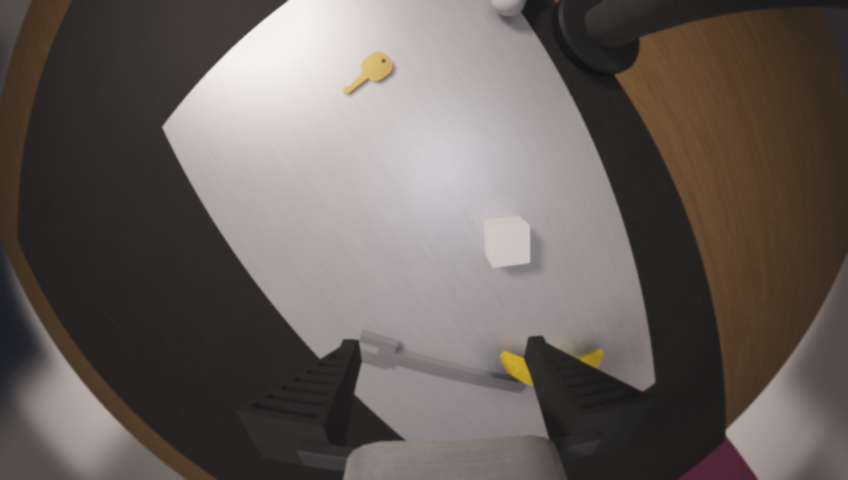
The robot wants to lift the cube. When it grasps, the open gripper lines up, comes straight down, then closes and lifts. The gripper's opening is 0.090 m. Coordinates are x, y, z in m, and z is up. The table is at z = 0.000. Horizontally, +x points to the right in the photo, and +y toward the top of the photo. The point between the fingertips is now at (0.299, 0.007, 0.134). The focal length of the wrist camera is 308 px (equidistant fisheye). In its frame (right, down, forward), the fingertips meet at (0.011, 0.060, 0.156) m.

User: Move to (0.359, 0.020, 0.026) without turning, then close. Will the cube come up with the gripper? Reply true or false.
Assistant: true

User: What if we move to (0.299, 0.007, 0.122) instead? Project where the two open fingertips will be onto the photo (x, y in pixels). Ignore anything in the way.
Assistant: (364, 338) and (519, 336)

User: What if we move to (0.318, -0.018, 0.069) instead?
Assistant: (404, 324) and (520, 321)

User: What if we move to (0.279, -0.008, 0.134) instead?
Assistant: (330, 369) and (487, 370)

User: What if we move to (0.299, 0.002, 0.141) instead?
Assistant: (359, 366) and (527, 363)
